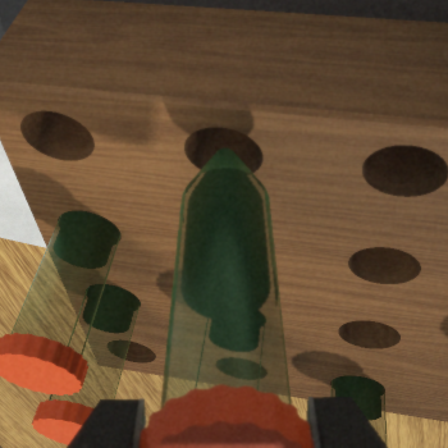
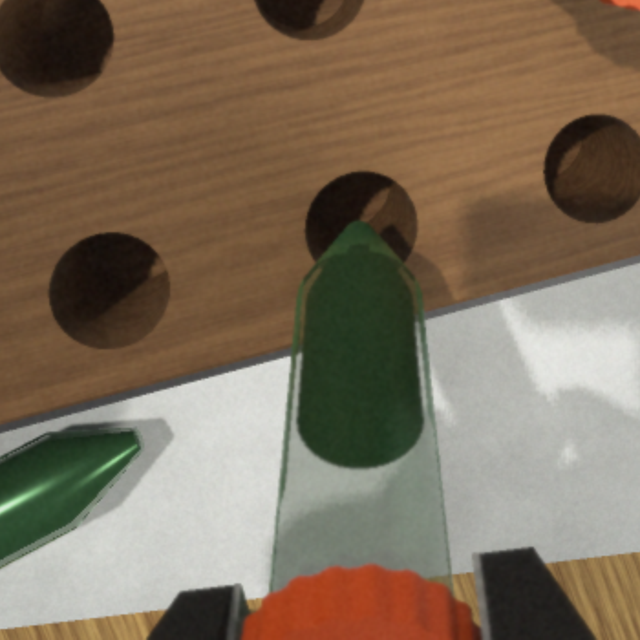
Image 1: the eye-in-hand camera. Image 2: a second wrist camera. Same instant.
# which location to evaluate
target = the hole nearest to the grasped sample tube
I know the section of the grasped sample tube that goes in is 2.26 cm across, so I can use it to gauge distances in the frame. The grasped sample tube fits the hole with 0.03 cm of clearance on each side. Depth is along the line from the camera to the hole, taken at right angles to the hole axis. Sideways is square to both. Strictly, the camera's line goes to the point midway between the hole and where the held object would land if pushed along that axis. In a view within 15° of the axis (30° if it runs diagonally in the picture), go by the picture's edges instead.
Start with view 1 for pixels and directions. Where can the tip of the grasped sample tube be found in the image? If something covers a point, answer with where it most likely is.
(225, 156)

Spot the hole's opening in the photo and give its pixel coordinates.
(223, 153)

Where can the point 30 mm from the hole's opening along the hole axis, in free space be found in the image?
(203, 252)

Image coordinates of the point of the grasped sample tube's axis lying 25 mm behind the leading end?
(225, 217)

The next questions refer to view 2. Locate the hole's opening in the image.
(361, 227)

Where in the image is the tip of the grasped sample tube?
(359, 232)

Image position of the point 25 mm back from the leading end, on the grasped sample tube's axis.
(359, 321)

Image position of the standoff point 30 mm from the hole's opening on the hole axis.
(383, 282)

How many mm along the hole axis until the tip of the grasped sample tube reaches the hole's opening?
1.1 mm

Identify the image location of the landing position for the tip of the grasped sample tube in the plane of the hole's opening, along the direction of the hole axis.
(358, 230)

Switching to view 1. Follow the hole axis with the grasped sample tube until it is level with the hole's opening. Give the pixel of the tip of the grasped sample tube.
(225, 152)

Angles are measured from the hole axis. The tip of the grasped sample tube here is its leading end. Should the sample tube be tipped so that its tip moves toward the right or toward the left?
Its tip should move toward the right.

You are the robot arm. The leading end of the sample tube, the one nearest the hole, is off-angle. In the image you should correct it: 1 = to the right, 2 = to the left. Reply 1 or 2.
1

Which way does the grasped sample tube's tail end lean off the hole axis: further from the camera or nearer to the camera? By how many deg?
19 degrees nearer

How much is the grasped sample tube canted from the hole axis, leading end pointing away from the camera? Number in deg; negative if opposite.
19
